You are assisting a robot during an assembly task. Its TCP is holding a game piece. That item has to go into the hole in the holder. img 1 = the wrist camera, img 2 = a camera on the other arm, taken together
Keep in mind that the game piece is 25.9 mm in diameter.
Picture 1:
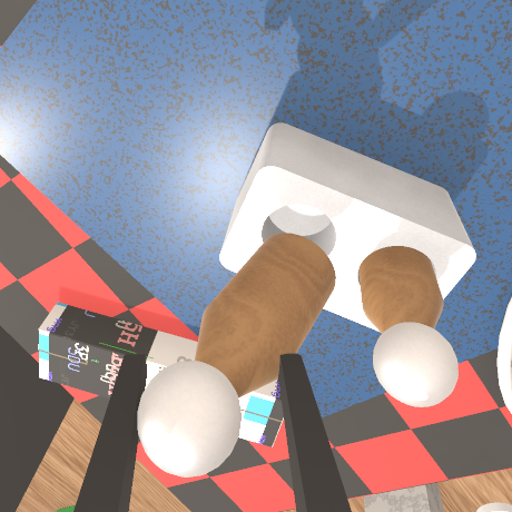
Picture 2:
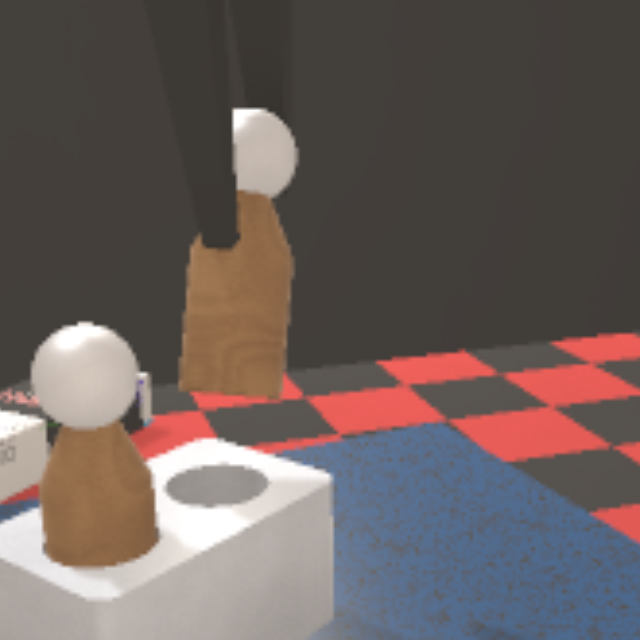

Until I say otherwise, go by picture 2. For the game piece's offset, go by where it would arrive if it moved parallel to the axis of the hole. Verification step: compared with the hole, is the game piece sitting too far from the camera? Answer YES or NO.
NO
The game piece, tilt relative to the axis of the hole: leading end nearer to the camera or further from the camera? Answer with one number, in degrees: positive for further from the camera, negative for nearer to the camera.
-19
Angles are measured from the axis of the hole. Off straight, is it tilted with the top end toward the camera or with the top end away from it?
Top away
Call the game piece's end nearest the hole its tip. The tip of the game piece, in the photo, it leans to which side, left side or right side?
left
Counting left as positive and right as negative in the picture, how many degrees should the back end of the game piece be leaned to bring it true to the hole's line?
8°
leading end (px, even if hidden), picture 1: [296, 267]
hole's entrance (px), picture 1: [298, 236]
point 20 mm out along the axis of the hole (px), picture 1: [295, 270]
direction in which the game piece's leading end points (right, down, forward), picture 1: [0.53, -0.41, 0.74]
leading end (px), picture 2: [230, 395]
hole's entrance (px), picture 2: [217, 484]
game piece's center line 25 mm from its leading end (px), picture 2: [238, 295]
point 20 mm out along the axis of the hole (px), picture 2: [212, 413]
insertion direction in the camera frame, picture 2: [0.02, 0.94, 0.34]
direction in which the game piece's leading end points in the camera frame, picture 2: [-0.08, 1.00, 0.00]
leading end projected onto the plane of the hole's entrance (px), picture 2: [234, 487]
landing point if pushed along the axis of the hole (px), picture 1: [299, 224]
